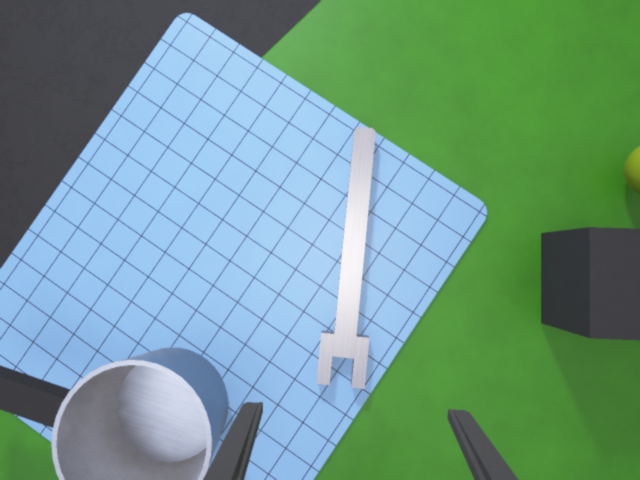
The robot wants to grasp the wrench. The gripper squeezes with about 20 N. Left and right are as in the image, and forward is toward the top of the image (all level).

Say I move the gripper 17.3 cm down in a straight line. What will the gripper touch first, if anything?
Nothing
